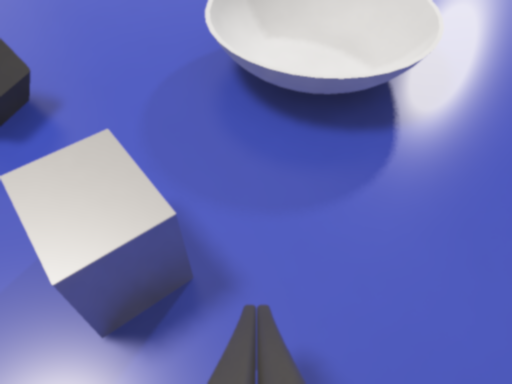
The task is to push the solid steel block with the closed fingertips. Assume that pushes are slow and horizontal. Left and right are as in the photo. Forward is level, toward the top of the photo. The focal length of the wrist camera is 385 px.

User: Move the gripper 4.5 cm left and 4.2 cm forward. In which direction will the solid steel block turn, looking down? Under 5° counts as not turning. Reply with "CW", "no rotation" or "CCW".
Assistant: CCW

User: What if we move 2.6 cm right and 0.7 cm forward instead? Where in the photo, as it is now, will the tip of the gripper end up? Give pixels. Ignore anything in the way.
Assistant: [328, 300]

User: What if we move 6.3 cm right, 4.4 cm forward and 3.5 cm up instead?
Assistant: [437, 158]

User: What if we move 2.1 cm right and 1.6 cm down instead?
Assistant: [311, 335]
